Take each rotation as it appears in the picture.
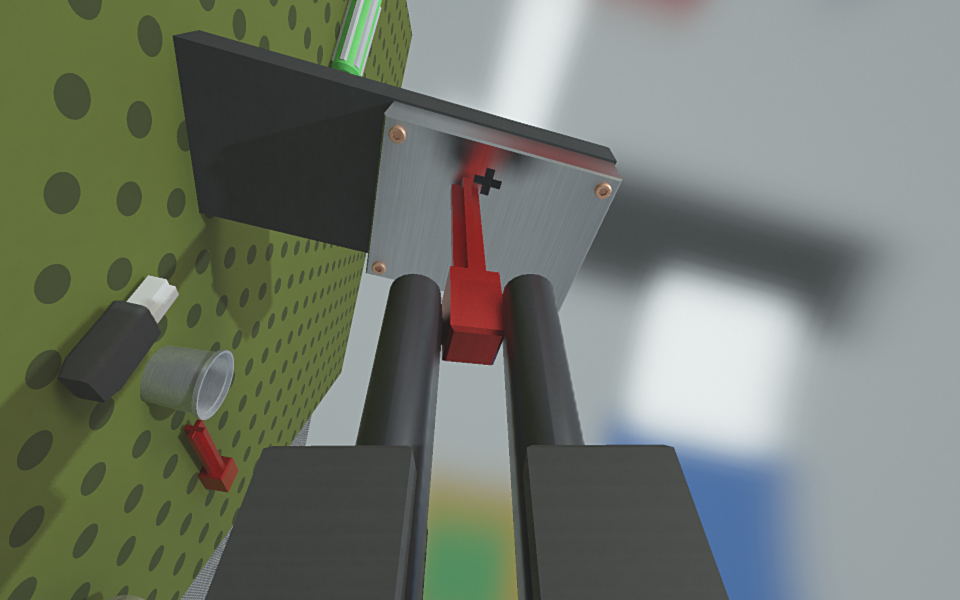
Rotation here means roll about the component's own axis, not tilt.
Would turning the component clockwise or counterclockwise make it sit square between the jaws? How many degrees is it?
12° counterclockwise
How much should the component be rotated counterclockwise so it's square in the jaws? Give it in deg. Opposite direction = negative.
12
